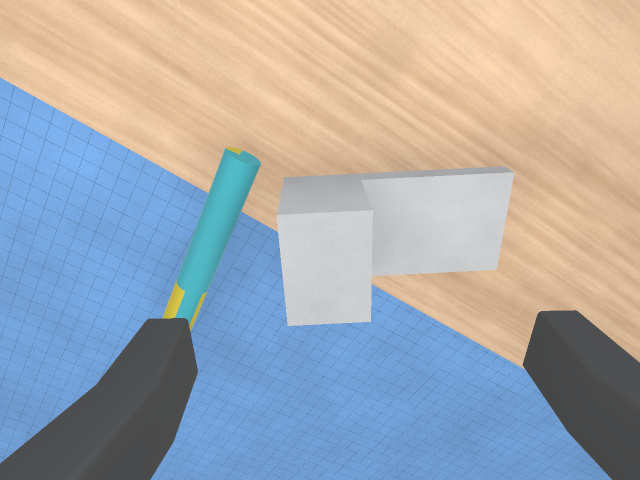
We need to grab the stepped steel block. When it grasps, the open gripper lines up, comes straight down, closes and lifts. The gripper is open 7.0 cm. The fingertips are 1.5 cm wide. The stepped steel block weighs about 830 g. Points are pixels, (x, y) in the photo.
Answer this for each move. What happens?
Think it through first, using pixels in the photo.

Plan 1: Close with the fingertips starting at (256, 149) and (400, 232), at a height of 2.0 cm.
Way in: clear.
The fingers overlap it by 2.4 cm from their tips.
They meet a corner or a slope.
That's too steep for friction to hold.
Answer: It slips out as the fingers close.
